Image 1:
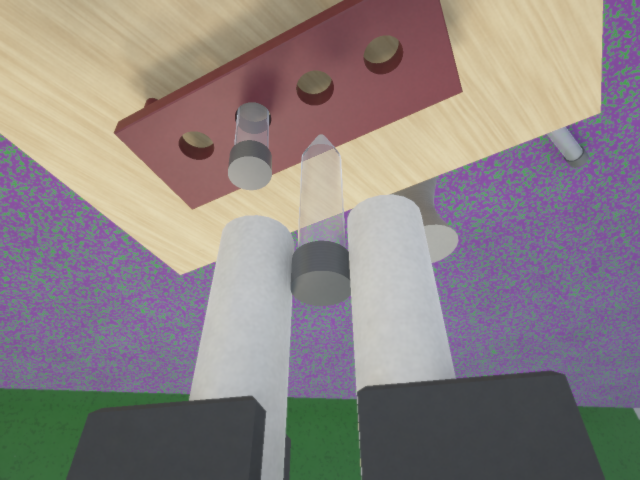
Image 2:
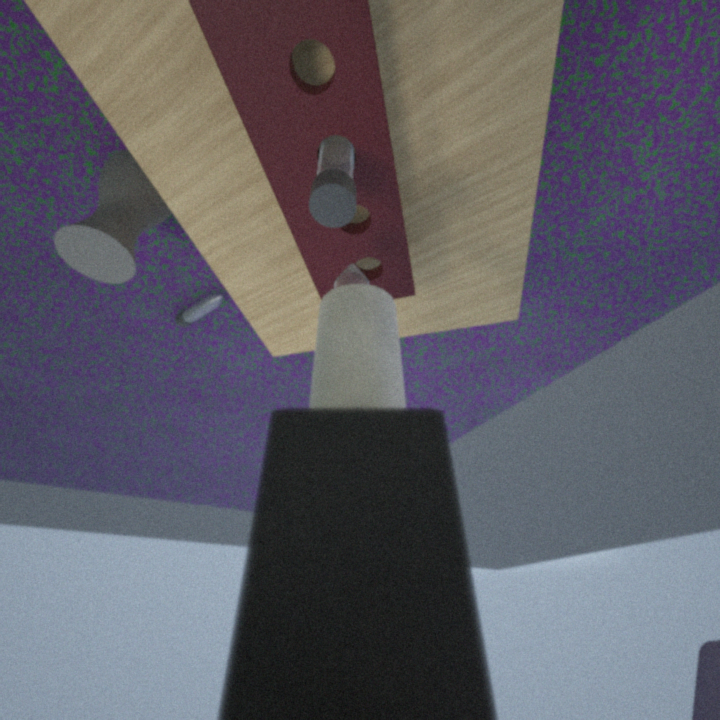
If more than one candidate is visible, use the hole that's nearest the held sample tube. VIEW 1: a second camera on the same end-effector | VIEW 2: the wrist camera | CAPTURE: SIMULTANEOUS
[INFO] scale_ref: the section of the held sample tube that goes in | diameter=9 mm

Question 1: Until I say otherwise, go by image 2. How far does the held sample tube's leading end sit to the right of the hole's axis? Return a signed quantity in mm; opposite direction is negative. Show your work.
Tip at (352, 267), hole at (354, 220)
Gap along the axis ≈ 22.1 mm
Pushed straight in, it lands at (353, 220)
Its miss has a component of 1.4 px to the left
Scale that way ≈ 3.26 px/mm
Offset = 1.4 / 3.26 = 0.4 mm
Answer: -0.4

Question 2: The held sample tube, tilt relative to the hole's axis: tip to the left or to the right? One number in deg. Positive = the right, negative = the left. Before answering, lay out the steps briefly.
Tip at (352, 267)
10 mm back along its center line: (351, 290)
If it were straight, that would be at (351, 293)
The difference has a component of 0.1 px to the right
At about 3.92 px/mm, that's 0.1 / 3.92 = 0.0 mm
Its tail end leans asin(0.0 / 10) = 0° that way
Answer: 0

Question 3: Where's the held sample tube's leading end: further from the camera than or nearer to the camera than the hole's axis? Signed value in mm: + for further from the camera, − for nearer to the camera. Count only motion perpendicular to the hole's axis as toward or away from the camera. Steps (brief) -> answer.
Image 2: tip at (352, 267), hole at (354, 220)
Image 1: tip at (321, 138), hole at (315, 88)
Let g be the gap along the axis, d the offset away from image 2's camera, and s the offset to the right in image 2
s ≈ -0.4 mm
In image 2 it looks 12.0 mm out along the axis: 0.54 g + 0.84 d = 12.0
In image 1 it looks 0.0 mm across the axis (right is positive): 1.0 d - 0.09 s = 0.0
Solving: g = 22.3 mm, d = 0.0 mm
Answer: 0.0

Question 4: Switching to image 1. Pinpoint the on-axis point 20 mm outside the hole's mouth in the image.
(320, 131)

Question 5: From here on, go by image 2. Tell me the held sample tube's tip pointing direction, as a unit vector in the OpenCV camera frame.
[0.00, -0.76, 0.65]

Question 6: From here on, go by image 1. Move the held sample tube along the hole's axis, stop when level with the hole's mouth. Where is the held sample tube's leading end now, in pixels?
(315, 90)
